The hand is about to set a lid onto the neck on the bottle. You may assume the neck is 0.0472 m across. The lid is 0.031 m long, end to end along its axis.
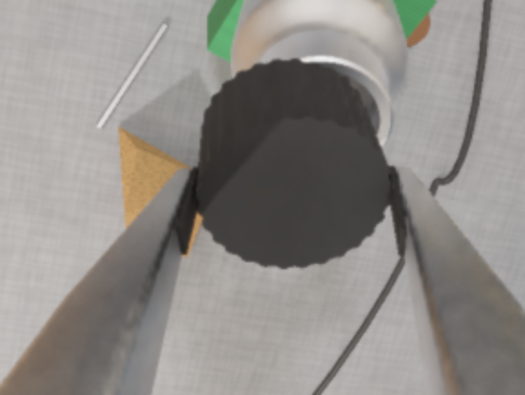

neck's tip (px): (319, 122)
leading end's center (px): (285, 132)
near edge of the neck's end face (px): (322, 60)
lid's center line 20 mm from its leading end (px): (291, 172)
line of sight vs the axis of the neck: 35°
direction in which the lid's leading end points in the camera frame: [-0.06, -0.47, 0.88]
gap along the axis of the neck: 0.5 cm
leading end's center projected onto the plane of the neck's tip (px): (285, 122)
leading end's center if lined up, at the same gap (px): (319, 131)

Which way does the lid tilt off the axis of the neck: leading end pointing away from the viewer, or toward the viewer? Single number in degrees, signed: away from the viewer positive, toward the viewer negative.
1

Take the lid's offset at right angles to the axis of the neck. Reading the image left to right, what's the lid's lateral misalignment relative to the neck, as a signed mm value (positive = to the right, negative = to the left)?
-11 mm

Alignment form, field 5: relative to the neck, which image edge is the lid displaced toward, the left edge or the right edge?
Left edge

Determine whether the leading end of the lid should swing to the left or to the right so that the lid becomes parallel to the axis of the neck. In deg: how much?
7° right
